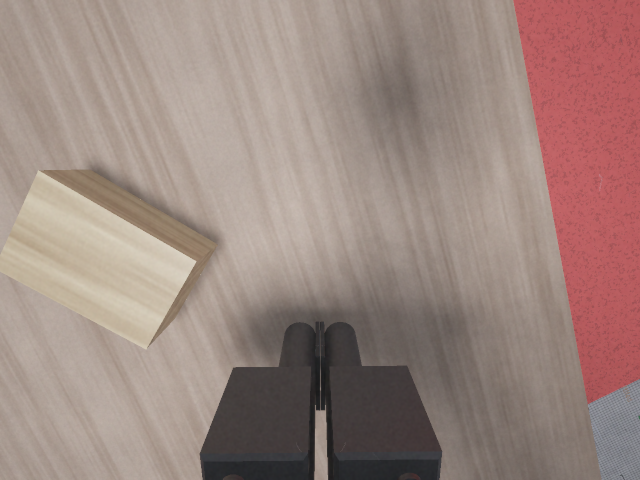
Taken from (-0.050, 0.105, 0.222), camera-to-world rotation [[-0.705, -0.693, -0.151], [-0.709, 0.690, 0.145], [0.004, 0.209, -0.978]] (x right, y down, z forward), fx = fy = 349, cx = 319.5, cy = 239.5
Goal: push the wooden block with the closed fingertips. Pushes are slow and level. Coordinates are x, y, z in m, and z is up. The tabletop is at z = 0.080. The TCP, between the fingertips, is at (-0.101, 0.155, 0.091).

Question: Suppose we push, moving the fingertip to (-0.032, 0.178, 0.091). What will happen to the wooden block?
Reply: It slides along with almost no turn.

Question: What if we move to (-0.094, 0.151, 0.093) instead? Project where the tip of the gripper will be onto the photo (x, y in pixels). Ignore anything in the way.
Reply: (314, 330)

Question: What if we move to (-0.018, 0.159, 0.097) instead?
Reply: (150, 211)

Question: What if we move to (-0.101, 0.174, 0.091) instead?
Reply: (287, 375)

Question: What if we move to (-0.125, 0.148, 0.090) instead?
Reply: (372, 370)

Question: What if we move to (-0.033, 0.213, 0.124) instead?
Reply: (35, 377)
